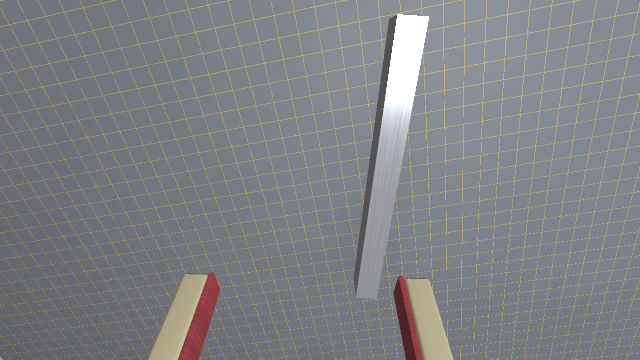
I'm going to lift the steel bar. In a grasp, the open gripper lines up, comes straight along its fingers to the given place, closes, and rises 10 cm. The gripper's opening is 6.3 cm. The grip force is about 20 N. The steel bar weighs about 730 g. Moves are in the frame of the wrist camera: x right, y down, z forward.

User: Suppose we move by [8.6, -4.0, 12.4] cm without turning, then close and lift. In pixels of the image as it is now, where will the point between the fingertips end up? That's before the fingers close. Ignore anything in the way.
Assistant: [424, 174]

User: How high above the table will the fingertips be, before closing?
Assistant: 0.5 cm

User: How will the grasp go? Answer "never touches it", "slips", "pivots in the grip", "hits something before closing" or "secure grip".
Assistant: hits something before closing
